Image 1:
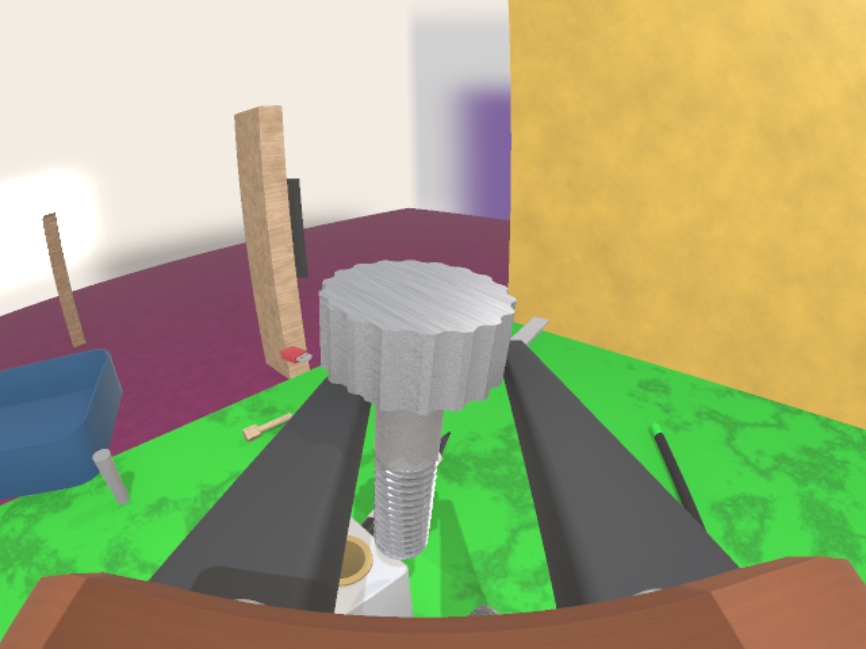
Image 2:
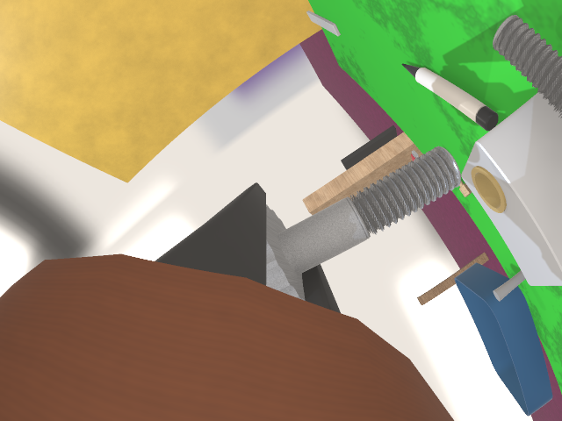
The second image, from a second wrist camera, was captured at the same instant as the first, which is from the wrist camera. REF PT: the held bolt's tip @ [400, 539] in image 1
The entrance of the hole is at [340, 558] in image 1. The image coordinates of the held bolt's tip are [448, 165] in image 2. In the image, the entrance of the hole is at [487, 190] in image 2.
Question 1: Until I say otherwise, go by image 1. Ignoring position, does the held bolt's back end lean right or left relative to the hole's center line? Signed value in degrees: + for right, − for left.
5.3
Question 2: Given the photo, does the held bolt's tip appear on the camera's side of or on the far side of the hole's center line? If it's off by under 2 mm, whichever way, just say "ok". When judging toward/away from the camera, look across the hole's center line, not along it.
camera's side
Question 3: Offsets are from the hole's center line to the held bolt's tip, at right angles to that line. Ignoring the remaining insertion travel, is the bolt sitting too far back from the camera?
No.
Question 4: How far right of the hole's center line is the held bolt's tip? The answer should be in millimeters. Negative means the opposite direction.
24
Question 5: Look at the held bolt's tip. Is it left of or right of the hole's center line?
right
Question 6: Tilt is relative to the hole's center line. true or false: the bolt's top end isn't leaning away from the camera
true
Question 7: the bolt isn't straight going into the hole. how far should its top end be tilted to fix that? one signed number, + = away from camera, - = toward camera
+3.3°
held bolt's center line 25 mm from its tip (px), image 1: [403, 496]
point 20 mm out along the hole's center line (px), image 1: [332, 527]
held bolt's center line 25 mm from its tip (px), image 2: [401, 193]
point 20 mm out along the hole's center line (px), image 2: [457, 213]
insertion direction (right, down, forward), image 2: [0.81, -0.54, -0.22]
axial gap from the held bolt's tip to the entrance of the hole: 16 mm
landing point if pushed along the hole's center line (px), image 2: [474, 146]
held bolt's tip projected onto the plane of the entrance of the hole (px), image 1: [403, 563]
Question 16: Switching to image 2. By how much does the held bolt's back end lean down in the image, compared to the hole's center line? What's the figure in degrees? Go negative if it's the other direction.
-3.8
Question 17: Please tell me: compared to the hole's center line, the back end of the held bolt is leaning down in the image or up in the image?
up
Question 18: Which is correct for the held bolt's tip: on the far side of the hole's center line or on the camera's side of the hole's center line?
camera's side
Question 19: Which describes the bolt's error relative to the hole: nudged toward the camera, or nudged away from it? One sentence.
It's nudged toward the camera.
